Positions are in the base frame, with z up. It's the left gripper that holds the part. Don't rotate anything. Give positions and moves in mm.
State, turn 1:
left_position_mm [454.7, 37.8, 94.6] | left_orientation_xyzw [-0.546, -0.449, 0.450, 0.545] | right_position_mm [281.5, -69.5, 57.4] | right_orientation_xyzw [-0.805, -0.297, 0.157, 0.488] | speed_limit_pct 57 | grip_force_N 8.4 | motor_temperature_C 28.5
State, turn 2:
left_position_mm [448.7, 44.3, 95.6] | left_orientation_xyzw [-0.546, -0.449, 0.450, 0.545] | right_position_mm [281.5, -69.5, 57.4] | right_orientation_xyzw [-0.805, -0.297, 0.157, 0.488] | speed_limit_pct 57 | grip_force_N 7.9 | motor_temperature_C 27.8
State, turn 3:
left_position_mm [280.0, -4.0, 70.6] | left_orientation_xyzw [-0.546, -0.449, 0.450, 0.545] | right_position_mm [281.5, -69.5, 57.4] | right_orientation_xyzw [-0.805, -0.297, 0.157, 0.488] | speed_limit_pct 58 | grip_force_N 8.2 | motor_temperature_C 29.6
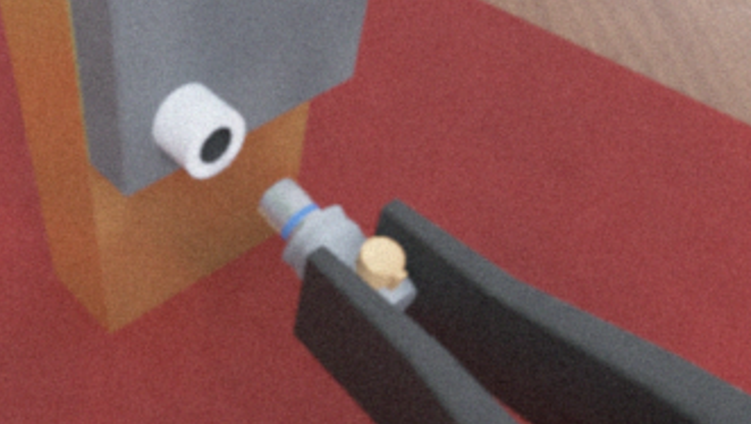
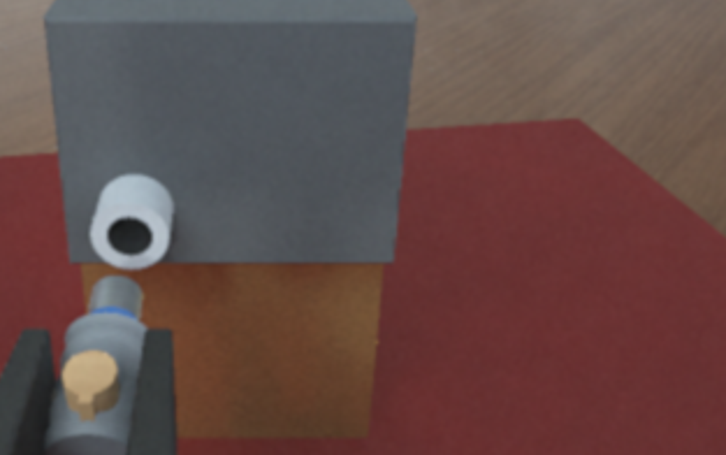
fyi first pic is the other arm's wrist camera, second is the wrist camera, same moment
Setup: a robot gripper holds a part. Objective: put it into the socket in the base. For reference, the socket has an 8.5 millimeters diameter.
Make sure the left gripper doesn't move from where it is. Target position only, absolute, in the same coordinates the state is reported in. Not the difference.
[280.0, -4.0, 70.6]
